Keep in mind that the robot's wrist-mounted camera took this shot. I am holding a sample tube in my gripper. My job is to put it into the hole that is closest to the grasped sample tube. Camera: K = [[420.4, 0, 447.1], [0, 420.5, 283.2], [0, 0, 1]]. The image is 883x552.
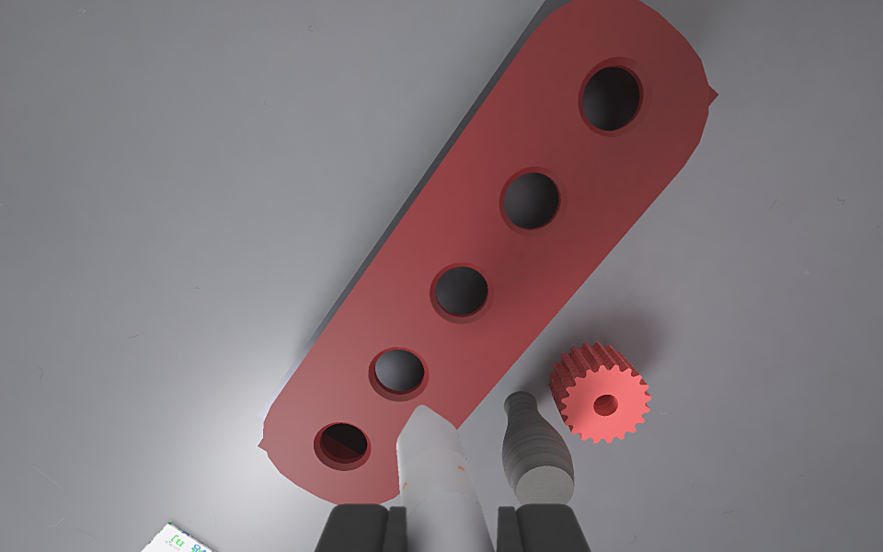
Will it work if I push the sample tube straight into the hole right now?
Not yet. Swing the sample tube's tail end 10° left, pivoting on its tip. Shift the sample tube 7.0 mm left and 1.7 mm away from the camera. Then slide it straight in.
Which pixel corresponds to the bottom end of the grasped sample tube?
[421, 411]
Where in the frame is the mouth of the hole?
[398, 374]
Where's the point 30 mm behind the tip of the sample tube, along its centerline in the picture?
[443, 519]
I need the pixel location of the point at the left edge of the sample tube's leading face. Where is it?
[414, 410]
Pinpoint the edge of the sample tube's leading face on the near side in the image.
[422, 404]
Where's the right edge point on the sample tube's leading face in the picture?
[428, 411]
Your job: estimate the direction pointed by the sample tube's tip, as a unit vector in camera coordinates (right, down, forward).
[-0.17, -0.29, 0.94]
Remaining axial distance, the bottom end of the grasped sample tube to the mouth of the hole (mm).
17.5 mm
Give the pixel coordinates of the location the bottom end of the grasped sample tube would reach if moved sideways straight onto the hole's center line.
[390, 412]
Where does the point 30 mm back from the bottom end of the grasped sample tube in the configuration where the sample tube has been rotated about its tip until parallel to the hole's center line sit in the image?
[410, 520]
